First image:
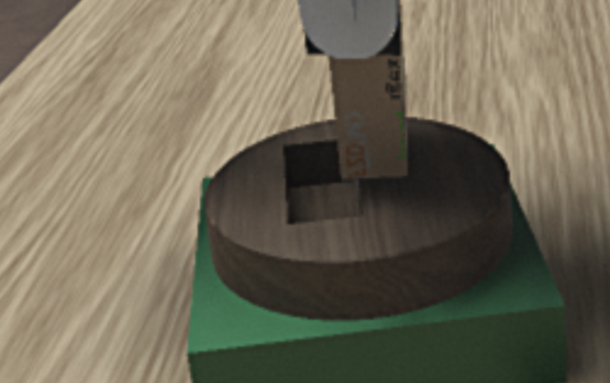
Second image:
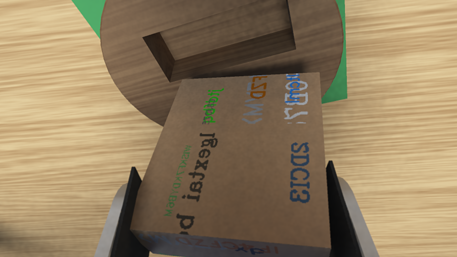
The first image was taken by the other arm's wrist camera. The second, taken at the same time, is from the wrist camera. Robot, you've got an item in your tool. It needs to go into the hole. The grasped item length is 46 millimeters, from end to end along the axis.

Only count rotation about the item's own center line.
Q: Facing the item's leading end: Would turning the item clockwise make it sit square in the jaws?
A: no

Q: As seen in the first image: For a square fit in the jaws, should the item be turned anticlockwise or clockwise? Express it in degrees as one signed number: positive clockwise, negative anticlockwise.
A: 10

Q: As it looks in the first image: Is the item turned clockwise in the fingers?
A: no
